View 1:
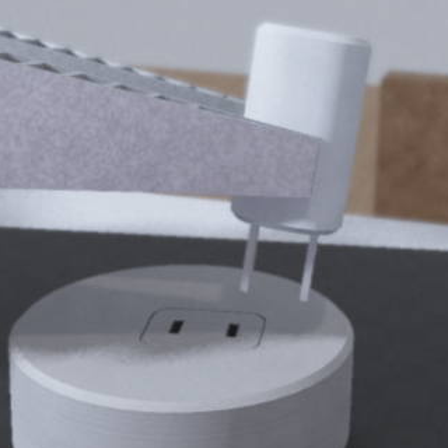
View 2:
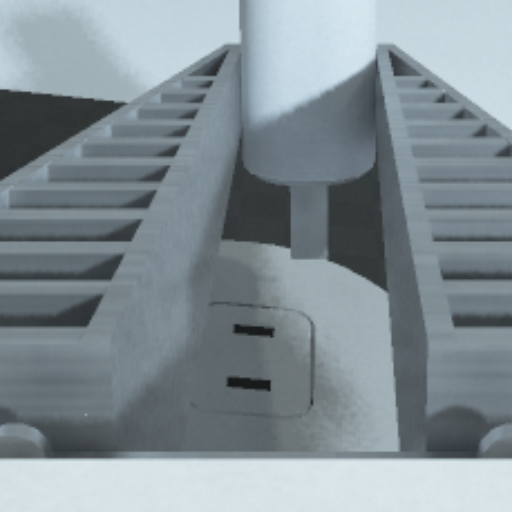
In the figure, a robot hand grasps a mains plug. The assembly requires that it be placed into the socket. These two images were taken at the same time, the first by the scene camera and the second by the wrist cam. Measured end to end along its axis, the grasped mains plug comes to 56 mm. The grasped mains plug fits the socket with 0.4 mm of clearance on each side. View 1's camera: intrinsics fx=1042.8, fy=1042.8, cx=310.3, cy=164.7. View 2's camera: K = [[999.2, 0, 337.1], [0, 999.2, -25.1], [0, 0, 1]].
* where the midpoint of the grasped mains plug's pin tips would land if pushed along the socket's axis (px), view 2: (301,298)
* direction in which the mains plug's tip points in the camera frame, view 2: [0.00, 0.97, 0.24]
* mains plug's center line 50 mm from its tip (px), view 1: (311,59)
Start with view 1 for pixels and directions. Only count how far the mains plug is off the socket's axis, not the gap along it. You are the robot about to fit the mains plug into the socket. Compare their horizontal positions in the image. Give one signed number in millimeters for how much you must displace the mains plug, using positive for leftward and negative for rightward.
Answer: +15 mm
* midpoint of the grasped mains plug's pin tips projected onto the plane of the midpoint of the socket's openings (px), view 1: (273,348)
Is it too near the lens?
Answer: Yes
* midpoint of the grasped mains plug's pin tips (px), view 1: (274,293)
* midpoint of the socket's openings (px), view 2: (251,356)
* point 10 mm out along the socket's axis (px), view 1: (204,287)
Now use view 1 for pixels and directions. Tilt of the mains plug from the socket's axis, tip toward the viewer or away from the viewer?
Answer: toward
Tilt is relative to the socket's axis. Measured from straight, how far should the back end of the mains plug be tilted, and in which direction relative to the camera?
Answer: 7°, toward the camera
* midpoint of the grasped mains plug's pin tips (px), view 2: (310,240)
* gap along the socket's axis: 13 mm
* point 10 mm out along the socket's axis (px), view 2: (257,308)
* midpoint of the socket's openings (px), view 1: (204,328)
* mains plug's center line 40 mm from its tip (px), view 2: (308,27)
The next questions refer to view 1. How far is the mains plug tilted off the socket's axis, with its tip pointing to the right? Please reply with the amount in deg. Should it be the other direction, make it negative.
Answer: -7
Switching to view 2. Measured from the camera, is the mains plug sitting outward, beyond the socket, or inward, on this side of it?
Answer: Outward
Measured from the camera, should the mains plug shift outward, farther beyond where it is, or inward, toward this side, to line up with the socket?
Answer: Inward
